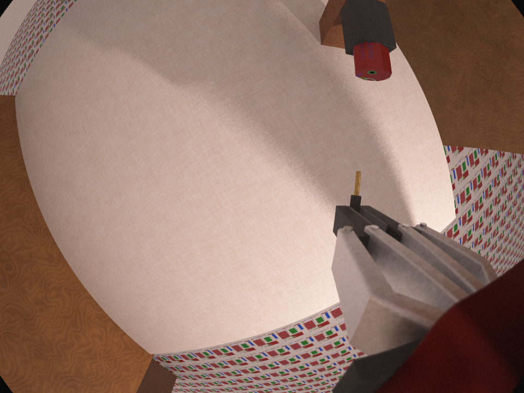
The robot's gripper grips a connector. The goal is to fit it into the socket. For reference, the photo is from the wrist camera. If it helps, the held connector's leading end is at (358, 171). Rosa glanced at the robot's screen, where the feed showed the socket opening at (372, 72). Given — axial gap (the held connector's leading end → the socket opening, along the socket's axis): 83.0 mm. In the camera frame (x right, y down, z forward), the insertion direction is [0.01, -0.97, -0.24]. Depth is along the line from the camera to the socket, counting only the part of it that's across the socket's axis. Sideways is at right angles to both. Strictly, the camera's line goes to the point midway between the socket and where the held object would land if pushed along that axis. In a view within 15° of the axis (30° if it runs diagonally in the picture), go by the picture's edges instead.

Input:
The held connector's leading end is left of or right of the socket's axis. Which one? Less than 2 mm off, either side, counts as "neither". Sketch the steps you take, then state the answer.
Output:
Leading end at (358, 171), socket at (372, 72)
Gap along the axis ≈ 83.0 mm
Pushed straight in, it lands at (357, 60)
Its miss has a component of 13.4 px left
Scale that way ≈ 1.23 px/mm
Offset = 13.4 / 1.23 = 10.9 mm
Answer: Left

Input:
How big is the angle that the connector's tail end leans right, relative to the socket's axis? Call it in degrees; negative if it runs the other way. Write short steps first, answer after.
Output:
Leading end at (358, 171)
20 mm back along its center line: (355, 198)
If it were straight, that would be at (355, 198)
The difference has a component of 0.1 px left
At about 1.33 px/mm, that's 0.1 / 1.33 = 0.1 mm
Its tail end leans asin(0.1 / 20) = 0° that way
Answer: 0

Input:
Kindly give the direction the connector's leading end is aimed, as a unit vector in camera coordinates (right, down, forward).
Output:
[0.02, -0.98, -0.22]
